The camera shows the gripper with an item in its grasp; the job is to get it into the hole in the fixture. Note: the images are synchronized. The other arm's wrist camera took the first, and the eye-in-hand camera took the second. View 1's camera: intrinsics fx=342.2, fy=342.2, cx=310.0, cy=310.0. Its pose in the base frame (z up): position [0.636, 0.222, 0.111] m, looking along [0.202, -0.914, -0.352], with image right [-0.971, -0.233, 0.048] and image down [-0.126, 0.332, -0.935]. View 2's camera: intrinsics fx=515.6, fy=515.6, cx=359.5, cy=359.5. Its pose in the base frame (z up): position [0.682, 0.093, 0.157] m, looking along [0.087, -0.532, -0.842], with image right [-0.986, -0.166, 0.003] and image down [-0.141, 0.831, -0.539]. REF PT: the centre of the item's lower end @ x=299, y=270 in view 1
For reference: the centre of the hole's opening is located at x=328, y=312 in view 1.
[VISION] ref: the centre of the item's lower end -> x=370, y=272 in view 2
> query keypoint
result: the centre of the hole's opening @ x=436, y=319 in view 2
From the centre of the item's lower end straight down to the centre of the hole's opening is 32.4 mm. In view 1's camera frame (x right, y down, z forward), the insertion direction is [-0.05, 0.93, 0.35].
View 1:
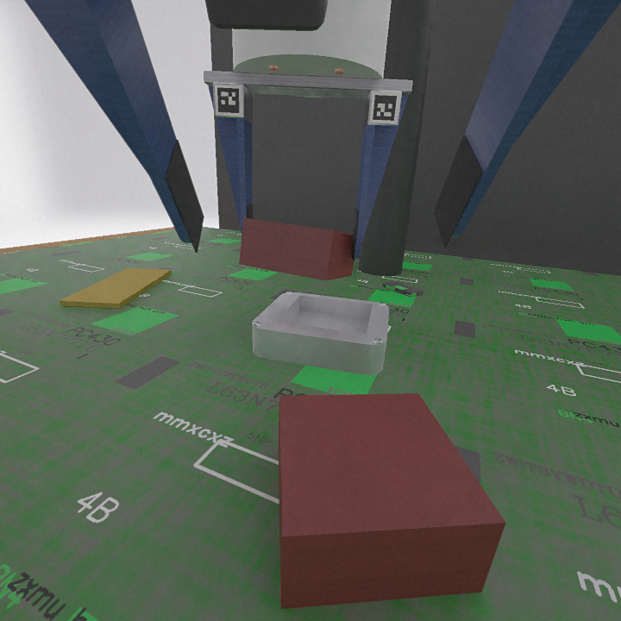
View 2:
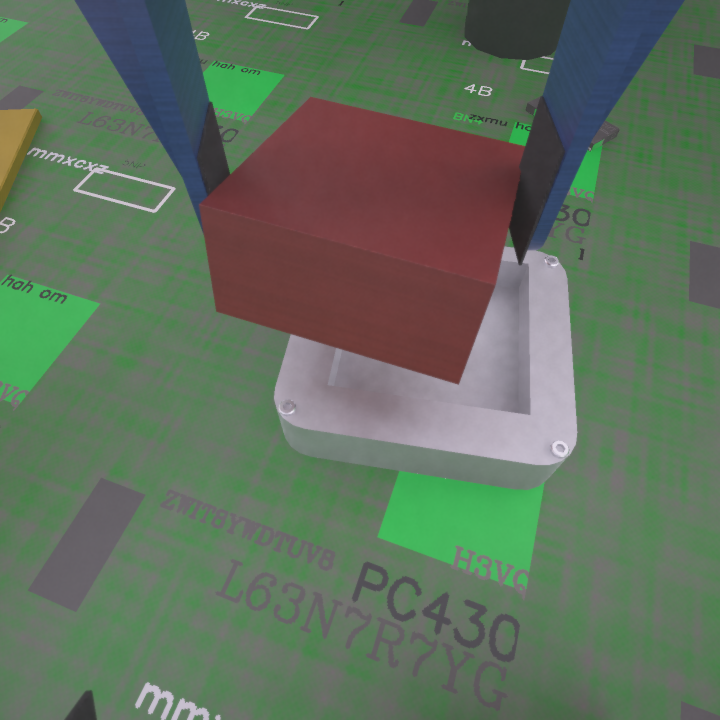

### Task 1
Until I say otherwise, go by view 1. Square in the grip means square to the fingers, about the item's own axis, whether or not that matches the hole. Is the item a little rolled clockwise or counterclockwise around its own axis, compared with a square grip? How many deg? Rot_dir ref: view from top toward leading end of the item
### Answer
Clockwise, 20 degrees
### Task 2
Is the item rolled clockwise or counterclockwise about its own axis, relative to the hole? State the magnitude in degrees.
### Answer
Clockwise, 9 degrees
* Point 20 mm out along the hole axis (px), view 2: x=444, y=279
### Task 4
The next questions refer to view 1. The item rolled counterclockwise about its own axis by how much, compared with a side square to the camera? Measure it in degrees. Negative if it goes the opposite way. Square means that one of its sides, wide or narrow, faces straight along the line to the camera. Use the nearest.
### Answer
-23
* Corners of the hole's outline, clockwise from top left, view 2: x=360, y=243, x=528, y=263, x=530, y=415, x=327, y=385
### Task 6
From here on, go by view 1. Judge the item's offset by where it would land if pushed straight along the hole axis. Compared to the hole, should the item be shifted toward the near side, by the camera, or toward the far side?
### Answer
Toward the far side, 7.8 mm.
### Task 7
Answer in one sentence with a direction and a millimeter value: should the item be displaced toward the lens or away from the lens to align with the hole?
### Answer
It should be displaced 7.8 mm away from the lens.
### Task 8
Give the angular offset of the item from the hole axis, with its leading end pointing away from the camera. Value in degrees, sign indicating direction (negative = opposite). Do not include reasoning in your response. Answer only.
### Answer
-9
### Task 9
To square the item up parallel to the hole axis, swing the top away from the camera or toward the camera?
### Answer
Toward
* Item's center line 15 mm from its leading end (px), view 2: x=377, y=224
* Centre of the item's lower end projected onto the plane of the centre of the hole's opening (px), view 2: x=368, y=341
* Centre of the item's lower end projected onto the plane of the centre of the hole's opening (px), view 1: x=297, y=314
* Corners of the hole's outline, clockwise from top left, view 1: x=300, y=295, x=372, y=304, x=366, y=334, x=276, y=321
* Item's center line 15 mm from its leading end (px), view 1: x=302, y=248
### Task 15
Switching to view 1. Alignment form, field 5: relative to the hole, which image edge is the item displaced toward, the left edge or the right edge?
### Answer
Left edge
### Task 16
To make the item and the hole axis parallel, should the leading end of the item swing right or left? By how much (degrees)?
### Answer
Right, 5 degrees
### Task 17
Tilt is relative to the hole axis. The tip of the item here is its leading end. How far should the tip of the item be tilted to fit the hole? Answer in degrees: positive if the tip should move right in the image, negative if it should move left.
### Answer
+5°
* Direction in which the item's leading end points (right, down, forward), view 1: [-0.15, 0.97, 0.20]
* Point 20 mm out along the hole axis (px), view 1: x=330, y=286
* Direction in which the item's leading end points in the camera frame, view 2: [-0.09, 0.66, 0.74]
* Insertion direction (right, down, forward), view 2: [0.00, 0.54, 0.84]
